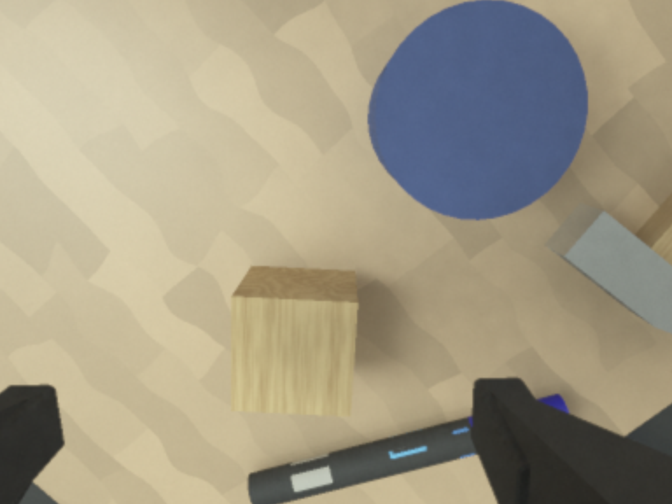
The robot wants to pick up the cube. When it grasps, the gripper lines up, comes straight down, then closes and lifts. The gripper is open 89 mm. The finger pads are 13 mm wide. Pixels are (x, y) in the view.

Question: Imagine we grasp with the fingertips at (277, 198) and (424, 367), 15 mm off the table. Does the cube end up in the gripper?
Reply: No
